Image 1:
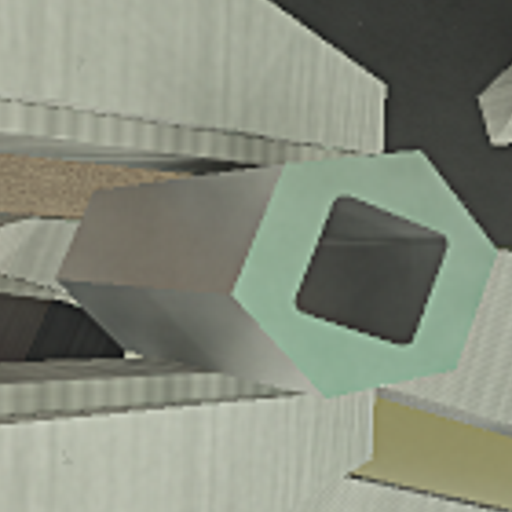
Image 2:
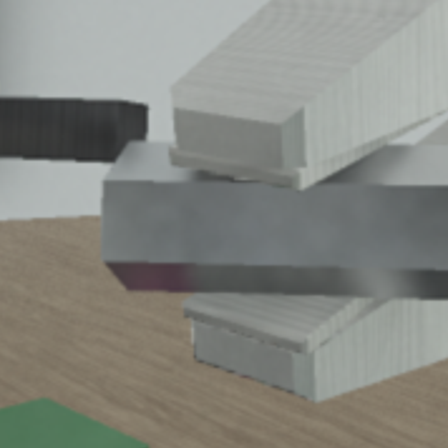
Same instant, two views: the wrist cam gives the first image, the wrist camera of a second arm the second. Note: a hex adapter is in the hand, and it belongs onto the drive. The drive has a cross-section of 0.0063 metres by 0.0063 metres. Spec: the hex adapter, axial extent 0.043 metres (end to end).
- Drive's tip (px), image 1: [79, 350]
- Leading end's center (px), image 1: [161, 264]
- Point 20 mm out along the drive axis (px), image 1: [193, 372]
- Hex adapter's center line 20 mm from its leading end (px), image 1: [241, 266]
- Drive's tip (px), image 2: [132, 133]
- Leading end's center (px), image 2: [125, 216]
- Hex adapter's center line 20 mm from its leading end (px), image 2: [330, 220]
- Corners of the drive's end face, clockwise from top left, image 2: [118, 98], [149, 104], [146, 164], [115, 163]
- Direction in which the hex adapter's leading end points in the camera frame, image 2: [-0.99, -0.01, 0.10]
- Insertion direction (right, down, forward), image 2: [-0.97, -0.04, 0.23]
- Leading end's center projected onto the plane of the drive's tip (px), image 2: [115, 215]
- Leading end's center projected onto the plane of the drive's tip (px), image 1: [155, 263]
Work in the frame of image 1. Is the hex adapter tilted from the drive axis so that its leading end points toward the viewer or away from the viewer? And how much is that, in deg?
8 degrees away
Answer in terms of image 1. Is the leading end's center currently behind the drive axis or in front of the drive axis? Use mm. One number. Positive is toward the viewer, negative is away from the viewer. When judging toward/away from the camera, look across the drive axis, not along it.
-4
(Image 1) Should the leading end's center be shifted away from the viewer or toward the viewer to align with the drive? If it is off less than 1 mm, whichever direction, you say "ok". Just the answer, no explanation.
Toward
